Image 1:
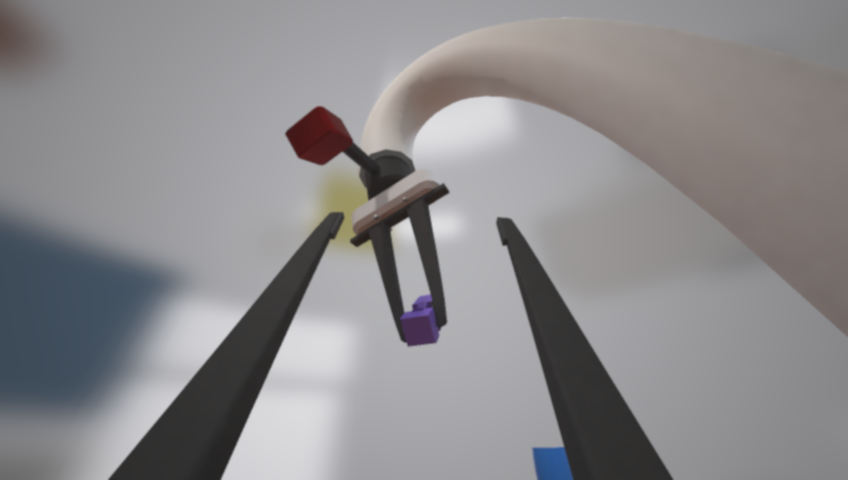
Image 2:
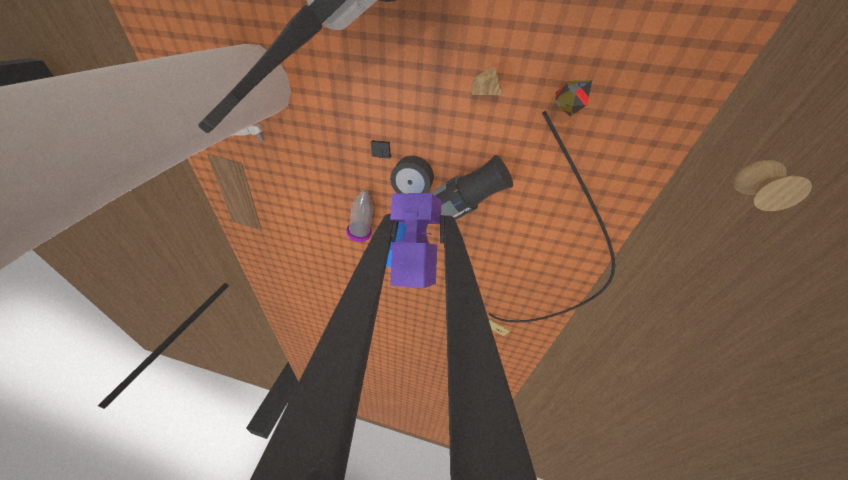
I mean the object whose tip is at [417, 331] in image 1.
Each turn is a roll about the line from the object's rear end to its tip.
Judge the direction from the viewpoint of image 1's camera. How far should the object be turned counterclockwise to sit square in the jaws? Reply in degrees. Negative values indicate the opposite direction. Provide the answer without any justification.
15
